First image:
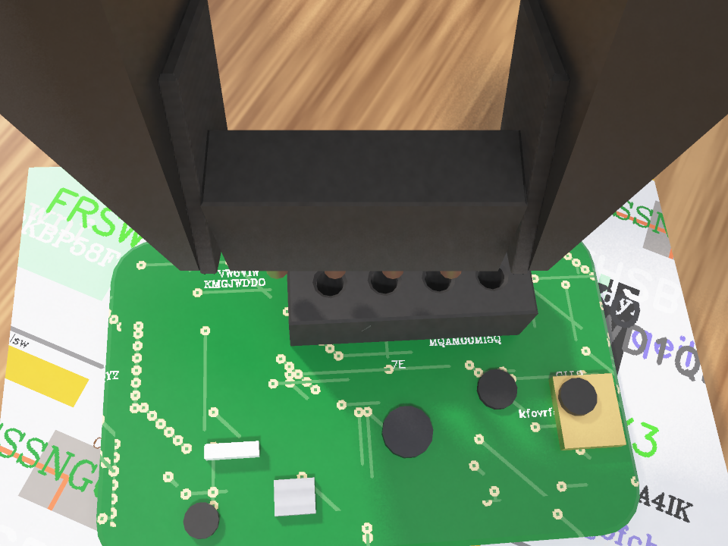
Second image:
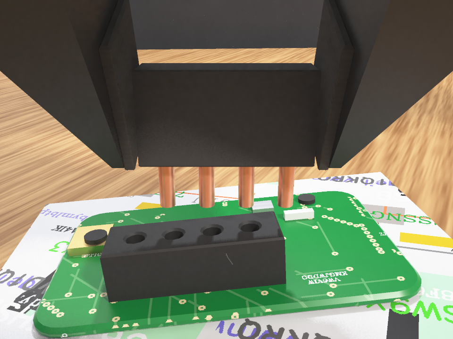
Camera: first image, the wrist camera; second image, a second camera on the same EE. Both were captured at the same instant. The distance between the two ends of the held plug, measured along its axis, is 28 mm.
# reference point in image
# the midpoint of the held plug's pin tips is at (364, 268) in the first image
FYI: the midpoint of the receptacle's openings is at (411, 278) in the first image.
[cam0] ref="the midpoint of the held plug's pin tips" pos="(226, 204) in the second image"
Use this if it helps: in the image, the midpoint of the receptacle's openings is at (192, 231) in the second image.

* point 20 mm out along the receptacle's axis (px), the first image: (433, 217)
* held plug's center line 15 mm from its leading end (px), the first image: (364, 221)
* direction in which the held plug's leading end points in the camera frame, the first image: [0.00, 0.37, 0.93]
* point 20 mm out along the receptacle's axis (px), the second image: (182, 140)
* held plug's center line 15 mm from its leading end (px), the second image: (226, 134)
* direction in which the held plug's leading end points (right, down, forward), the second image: [0.00, 0.93, 0.36]
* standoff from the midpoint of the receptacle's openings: 5 mm
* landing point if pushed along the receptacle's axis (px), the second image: (228, 227)
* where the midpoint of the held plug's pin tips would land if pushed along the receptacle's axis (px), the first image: (361, 282)
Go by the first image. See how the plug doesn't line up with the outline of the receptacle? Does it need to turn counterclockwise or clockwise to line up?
counterclockwise
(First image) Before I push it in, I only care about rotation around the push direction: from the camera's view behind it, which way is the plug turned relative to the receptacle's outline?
Clockwise
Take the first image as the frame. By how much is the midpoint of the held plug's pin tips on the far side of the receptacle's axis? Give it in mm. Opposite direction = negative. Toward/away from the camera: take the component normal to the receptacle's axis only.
-3
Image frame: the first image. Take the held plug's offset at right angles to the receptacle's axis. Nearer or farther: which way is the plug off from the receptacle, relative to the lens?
Nearer
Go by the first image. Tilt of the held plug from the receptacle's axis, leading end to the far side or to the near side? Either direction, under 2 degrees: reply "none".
none
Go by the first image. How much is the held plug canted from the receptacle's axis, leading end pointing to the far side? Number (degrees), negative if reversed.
+1.4
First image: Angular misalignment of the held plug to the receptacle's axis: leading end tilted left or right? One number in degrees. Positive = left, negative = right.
-3.9
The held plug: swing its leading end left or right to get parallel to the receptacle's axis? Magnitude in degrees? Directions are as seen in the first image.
3.9 degrees left
